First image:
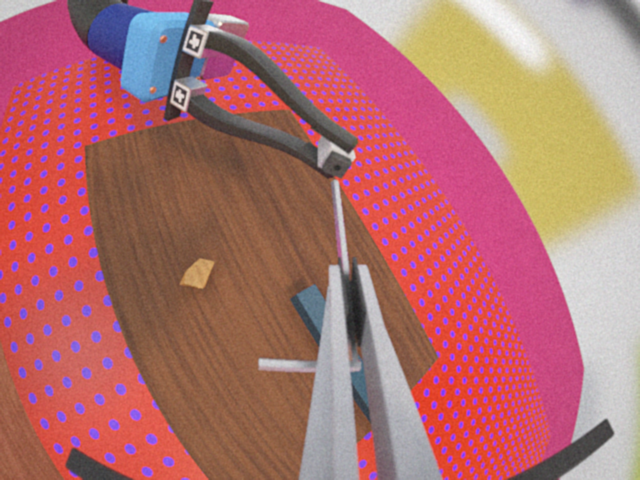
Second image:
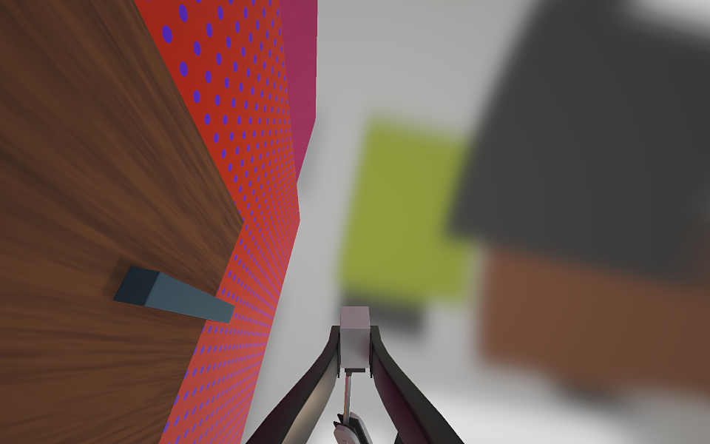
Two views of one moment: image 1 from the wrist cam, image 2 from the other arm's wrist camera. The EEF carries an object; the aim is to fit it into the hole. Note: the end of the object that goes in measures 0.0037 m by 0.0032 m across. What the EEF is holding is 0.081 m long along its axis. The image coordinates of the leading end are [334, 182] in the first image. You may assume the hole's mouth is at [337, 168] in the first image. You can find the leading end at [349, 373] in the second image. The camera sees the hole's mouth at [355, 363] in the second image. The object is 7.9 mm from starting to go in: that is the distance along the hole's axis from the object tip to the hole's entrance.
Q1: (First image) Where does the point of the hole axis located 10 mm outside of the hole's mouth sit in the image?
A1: [338, 180]
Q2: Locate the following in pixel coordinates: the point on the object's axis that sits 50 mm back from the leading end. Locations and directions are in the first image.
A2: [345, 280]
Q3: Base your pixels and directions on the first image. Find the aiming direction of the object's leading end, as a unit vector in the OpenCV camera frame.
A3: [-0.04, -0.81, 0.59]
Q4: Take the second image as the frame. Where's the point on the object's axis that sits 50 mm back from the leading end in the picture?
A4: [345, 424]
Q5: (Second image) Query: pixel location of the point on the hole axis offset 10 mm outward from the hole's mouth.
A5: [355, 376]
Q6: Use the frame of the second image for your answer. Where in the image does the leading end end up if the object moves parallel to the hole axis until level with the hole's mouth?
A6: [349, 363]
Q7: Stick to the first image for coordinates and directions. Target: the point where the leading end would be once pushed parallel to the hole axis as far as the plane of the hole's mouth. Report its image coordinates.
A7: [333, 172]
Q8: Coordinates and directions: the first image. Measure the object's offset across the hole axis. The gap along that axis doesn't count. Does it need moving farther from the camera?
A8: No.
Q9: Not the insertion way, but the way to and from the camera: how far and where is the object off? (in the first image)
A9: 2.5 mm too far from the camera
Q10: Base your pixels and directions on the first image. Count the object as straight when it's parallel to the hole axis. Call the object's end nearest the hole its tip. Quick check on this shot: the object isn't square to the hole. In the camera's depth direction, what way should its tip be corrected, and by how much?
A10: Away from the camera, 4.1°
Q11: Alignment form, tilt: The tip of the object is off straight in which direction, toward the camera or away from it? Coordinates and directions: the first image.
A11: The tip is off straight by 4.1° toward the camera.
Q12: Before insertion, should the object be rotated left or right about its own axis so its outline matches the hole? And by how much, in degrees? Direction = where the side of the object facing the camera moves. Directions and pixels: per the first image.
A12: Unclear from this view: somewhere between 1.0° right and 34.0° right. I'd look again from closer, or from another side.
